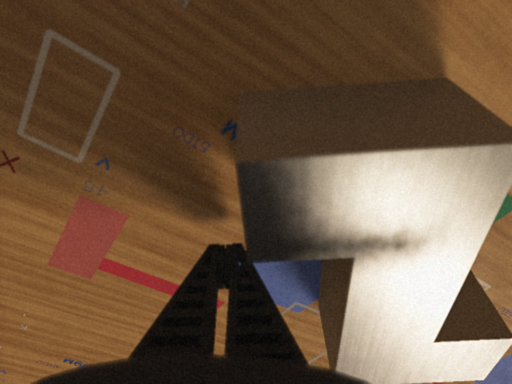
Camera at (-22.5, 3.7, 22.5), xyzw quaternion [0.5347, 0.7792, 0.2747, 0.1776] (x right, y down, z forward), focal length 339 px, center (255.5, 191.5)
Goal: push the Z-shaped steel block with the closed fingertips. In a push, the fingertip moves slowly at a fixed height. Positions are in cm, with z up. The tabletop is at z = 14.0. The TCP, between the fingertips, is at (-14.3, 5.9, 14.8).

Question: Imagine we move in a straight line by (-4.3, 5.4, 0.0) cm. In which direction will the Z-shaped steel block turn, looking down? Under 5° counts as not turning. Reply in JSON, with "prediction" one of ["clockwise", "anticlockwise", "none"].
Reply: {"prediction": "clockwise"}
